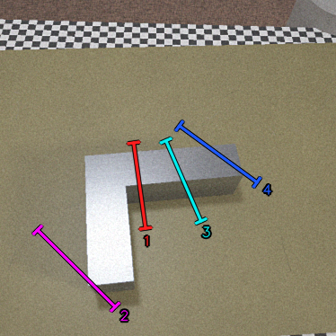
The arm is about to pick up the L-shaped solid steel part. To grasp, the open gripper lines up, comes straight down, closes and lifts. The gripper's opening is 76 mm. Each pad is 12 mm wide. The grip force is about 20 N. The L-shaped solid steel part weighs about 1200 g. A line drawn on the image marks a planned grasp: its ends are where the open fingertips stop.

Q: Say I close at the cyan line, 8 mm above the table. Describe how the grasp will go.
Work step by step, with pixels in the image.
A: Open fingertips: (165, 140) and (201, 221)
Way in: clear.
The fingers overlap it by 23 mm from their tips.
Width at the pads: 28 mm
Once gripped, the pads press on it about 10° from head-on.
Weight: about 1200 g
Center of mass: (144, 198), 36 mm horizontally from the middle of where it's gripped
That's more twist than the pads can resist.
Answer: It swings in the fingers, since they grip too far from its center of mass.
